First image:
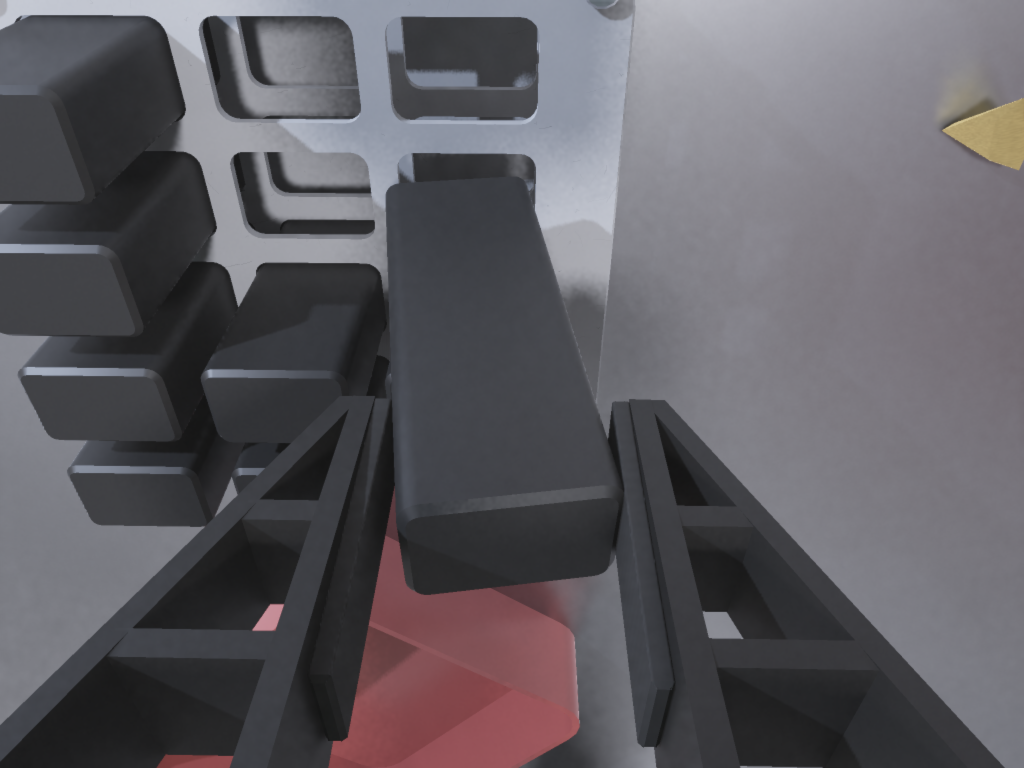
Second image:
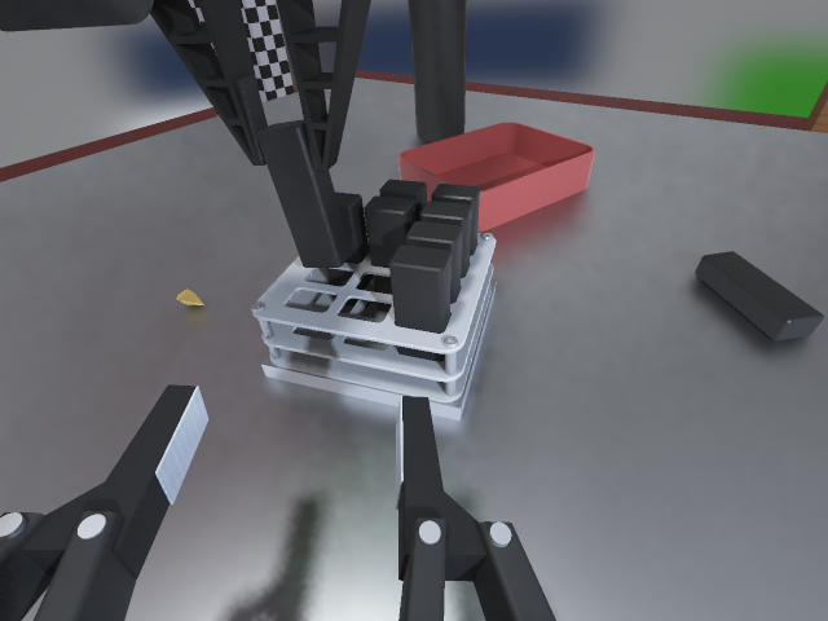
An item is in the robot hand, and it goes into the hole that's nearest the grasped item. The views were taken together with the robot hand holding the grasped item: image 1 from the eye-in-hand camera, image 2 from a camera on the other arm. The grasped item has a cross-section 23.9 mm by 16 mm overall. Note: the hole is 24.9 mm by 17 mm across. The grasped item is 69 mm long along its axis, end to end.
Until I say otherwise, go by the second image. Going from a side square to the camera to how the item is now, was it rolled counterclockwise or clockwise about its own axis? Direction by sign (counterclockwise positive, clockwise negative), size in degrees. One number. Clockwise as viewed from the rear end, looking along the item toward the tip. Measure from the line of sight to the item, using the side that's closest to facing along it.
-35

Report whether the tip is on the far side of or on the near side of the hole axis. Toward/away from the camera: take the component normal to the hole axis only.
Near side

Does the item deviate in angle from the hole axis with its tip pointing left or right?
Right

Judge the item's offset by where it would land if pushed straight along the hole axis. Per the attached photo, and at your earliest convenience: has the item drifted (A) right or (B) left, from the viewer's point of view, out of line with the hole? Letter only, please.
A

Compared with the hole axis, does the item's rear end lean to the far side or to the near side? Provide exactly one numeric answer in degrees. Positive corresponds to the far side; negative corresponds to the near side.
8

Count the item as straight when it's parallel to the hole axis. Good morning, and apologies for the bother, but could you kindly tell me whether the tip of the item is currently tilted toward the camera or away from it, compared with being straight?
Toward
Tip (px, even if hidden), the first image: (458, 219)
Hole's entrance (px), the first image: (467, 198)
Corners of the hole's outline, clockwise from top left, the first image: (395, 152), (536, 153), (534, 240), (403, 239)
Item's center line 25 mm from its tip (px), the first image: (472, 305)
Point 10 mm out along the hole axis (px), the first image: (464, 223)
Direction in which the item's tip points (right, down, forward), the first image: [-0.13, -0.68, 0.73]
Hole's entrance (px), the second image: (329, 275)
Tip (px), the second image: (328, 261)
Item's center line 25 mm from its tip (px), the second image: (314, 217)
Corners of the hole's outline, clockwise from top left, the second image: (316, 263), (356, 269), (343, 287), (302, 280)
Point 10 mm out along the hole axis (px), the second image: (326, 259)
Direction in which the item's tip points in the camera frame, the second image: [0.17, 0.82, 0.54]
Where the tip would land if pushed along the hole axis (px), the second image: (331, 275)
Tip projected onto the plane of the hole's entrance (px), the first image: (461, 196)
